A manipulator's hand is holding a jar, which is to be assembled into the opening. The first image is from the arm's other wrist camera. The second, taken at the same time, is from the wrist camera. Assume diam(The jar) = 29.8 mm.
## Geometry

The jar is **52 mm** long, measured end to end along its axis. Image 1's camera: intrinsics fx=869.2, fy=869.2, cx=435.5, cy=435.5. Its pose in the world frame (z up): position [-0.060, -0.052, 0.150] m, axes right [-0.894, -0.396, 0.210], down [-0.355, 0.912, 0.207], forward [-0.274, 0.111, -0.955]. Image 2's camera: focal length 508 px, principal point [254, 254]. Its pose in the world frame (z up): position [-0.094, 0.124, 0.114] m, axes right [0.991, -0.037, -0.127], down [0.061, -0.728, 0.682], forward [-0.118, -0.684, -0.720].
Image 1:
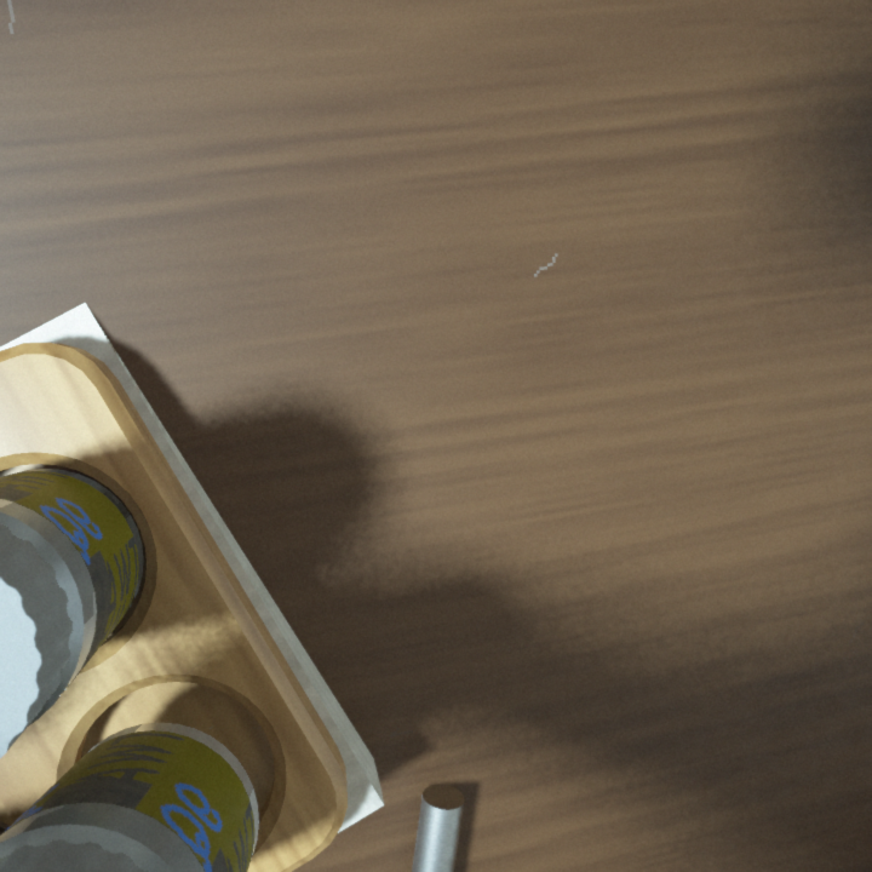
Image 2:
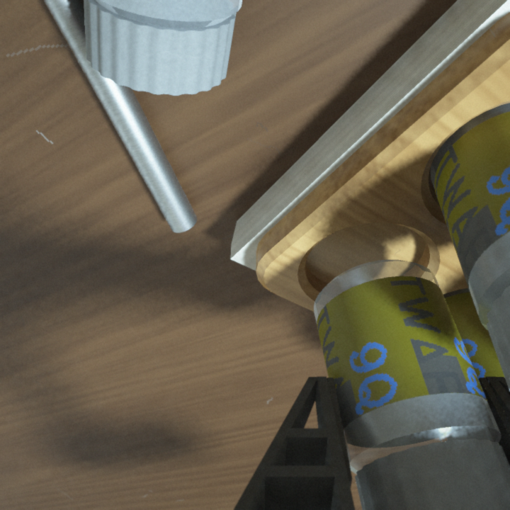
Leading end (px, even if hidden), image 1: [161, 817]
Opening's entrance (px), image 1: [173, 783]
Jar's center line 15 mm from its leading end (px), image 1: [131, 863]
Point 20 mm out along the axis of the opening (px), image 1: [149, 851]
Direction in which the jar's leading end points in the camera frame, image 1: [-0.05, 0.03, 1.00]
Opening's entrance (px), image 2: [367, 271]
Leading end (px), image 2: [372, 292]
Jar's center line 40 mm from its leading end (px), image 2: [426, 461]
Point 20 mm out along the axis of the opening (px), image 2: [380, 339]
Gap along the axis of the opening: 7.7 mm
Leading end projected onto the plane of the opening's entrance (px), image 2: [367, 267]
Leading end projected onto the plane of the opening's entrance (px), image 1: [169, 793]

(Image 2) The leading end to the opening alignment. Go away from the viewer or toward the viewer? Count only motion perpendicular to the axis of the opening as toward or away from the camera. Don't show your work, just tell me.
Away

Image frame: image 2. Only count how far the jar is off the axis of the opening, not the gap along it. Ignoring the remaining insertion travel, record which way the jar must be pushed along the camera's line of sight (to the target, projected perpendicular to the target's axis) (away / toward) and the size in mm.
Away, 1.7 mm

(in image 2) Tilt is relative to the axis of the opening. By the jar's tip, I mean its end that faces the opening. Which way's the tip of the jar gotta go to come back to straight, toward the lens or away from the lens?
Away

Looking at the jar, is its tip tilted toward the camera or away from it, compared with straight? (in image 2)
toward

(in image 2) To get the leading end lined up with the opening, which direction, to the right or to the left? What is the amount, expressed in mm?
Left, 0.3 mm

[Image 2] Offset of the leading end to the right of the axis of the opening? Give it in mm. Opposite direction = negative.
+0.3

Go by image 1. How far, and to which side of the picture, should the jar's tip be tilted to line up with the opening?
7° to the left
